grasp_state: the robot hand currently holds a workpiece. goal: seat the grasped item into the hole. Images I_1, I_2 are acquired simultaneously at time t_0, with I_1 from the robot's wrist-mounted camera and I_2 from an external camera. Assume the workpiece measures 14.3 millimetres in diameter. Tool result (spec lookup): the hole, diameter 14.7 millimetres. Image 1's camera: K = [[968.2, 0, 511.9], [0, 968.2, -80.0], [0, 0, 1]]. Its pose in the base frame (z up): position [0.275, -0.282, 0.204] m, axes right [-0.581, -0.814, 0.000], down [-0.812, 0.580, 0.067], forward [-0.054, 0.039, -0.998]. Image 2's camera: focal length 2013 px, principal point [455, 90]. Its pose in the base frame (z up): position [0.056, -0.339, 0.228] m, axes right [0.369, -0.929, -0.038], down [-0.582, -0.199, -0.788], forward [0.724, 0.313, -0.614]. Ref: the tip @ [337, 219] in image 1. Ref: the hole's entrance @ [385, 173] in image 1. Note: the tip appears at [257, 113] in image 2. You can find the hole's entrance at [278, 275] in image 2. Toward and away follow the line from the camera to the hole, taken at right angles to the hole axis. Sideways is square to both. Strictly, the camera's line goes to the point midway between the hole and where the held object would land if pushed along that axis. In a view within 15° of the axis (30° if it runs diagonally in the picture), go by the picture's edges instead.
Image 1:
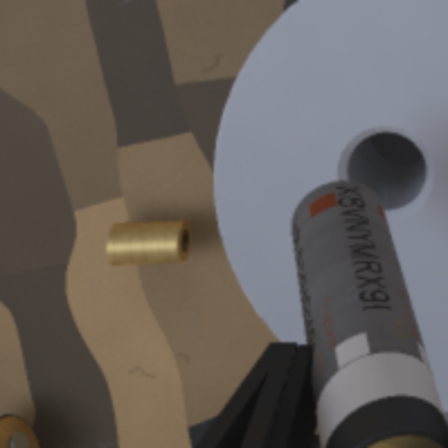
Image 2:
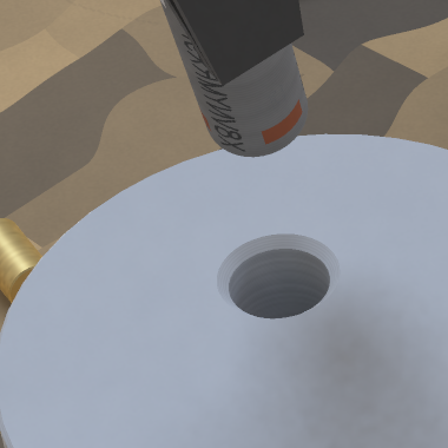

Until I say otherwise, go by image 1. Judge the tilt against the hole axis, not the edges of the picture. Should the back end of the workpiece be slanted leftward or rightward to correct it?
It should be slanted leftward.
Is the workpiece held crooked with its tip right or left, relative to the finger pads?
left
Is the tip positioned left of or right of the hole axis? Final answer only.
left
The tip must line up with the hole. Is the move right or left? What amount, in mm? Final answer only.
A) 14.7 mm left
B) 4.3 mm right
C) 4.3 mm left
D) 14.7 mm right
B
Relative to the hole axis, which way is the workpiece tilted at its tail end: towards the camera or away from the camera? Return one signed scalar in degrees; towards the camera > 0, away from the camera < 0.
-6
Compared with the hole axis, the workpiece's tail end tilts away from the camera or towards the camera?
away
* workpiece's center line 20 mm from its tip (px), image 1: [355, 303]
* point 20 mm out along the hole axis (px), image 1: [369, 214]
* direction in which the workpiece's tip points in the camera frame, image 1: [-0.29, -0.29, 0.91]
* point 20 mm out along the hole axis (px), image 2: [265, 169]
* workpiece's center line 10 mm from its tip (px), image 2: [245, 75]
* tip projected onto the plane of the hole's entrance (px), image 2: [275, 255]
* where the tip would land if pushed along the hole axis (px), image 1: [364, 165]
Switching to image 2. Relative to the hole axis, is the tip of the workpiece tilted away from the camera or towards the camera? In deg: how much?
21° away
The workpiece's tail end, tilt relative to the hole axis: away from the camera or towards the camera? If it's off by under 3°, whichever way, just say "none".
towards
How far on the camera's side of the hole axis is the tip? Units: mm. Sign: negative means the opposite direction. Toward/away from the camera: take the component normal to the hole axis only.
-4.3
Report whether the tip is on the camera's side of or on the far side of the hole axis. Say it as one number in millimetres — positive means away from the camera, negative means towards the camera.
4.3
